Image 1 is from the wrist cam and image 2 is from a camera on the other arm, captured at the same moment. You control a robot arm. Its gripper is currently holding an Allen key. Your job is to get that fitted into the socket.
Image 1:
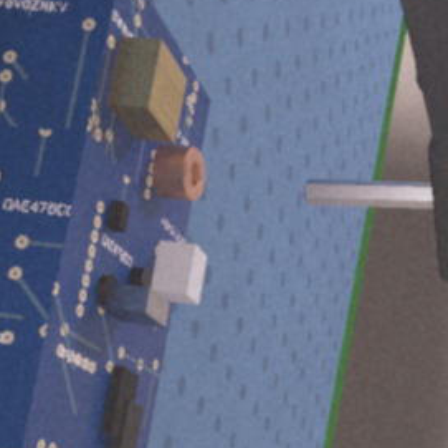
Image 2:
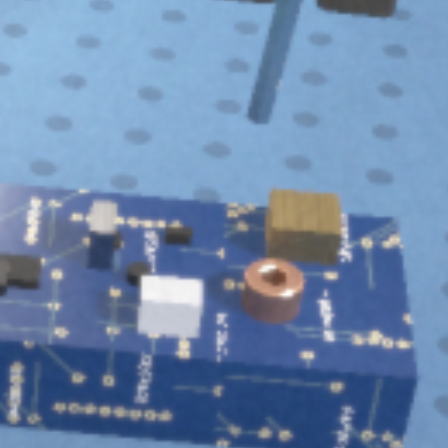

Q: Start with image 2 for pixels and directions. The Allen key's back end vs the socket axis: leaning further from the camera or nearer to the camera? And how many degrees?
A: 1° nearer
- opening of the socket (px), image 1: x=196, y=174
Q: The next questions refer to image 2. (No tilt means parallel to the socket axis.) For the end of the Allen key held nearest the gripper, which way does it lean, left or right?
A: right
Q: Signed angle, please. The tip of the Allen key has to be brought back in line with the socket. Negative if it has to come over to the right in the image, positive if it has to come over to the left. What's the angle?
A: -5°
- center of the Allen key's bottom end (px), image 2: x=258, y=118
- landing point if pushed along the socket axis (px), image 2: x=240, y=236
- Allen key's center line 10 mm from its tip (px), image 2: x=273, y=61
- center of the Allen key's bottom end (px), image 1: x=306, y=191
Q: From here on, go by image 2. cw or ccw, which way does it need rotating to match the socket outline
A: ccw
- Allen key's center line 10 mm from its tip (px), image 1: x=371, y=193
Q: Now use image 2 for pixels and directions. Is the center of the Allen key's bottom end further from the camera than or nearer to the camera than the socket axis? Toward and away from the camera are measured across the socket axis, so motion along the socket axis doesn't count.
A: further
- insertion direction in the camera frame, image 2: [-0.05, 0.80, 0.60]
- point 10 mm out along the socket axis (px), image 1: x=254, y=180
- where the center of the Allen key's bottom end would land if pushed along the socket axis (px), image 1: x=171, y=178
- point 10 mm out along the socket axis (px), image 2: x=284, y=221
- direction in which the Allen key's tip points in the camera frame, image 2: [-0.13, 0.77, 0.62]
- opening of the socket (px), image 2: x=275, y=275
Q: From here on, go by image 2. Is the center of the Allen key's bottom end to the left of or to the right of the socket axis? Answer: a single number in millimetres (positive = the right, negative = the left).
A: -6.0
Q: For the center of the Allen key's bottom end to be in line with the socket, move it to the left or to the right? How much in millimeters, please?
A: 6.0 mm right
